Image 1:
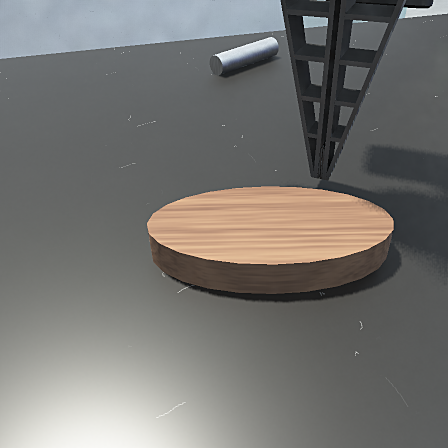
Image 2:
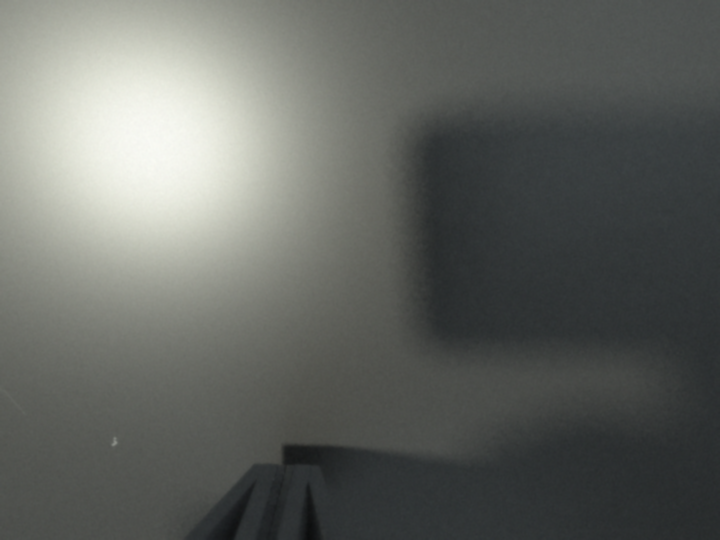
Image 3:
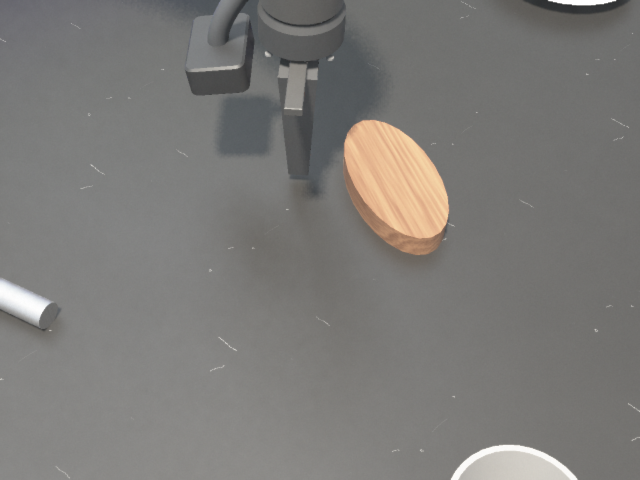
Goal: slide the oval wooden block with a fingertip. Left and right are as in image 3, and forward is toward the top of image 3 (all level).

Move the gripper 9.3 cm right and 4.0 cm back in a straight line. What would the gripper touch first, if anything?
The oval wooden block
